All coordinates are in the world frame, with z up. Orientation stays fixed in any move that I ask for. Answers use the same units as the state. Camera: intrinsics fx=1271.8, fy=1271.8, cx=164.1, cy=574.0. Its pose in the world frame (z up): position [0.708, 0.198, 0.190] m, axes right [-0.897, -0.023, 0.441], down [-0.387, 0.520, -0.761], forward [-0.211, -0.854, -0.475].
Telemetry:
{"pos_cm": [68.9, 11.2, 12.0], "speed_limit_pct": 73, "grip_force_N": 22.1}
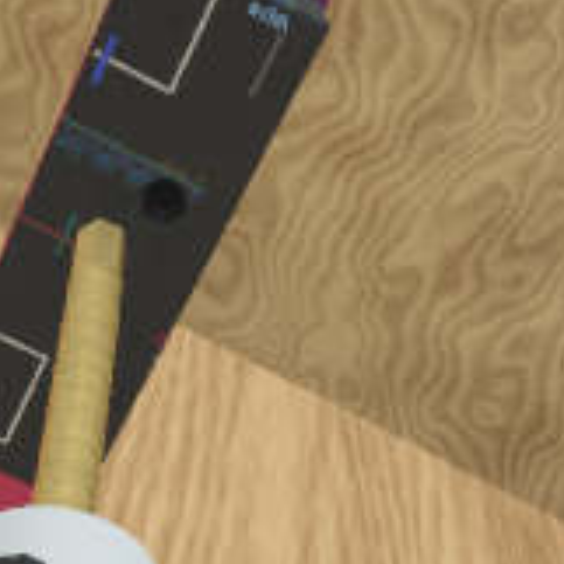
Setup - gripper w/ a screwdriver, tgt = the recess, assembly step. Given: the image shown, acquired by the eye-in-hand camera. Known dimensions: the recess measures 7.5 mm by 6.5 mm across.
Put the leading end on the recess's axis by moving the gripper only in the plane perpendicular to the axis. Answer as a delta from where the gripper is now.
[-0.7, 0.0, 0.1]

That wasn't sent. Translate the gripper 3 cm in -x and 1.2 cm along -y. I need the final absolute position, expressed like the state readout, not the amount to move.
[65.9, 10.0, 12.0]
